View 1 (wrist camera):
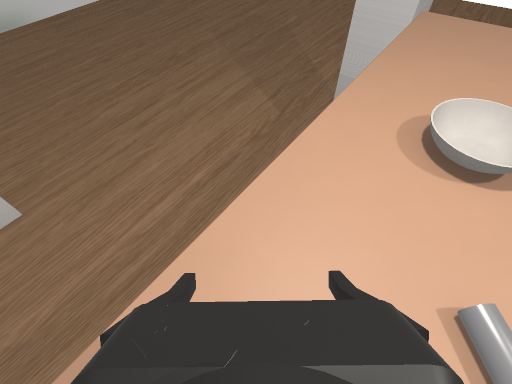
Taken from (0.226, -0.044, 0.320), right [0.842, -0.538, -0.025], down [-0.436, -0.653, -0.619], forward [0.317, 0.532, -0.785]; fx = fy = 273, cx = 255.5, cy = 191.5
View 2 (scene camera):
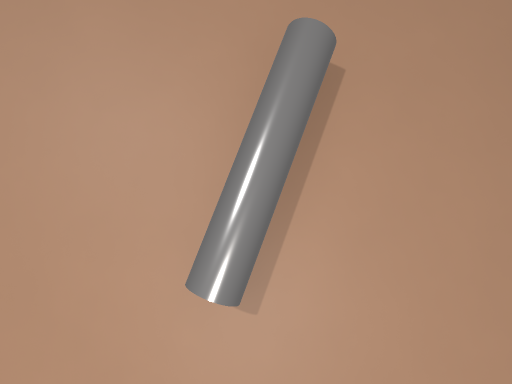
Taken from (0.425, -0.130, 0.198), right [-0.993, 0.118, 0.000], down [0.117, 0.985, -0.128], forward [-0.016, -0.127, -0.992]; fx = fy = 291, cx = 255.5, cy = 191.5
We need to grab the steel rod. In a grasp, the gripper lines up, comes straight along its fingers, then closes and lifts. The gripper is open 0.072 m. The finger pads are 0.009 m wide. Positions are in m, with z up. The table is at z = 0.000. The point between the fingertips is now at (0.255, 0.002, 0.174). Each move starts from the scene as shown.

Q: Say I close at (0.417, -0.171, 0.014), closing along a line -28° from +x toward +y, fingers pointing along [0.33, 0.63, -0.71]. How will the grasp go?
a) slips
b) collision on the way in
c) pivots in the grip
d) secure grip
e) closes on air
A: d

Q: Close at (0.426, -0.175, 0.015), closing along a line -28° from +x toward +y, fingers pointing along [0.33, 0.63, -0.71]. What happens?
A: It's held firmly, and lifts cleanly.
